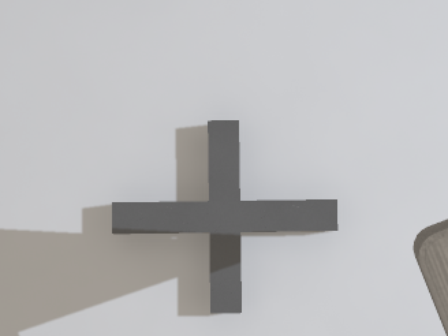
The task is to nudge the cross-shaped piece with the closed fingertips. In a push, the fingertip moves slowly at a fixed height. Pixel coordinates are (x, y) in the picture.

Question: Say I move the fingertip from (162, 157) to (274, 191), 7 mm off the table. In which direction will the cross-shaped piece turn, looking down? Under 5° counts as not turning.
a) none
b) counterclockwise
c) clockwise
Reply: c
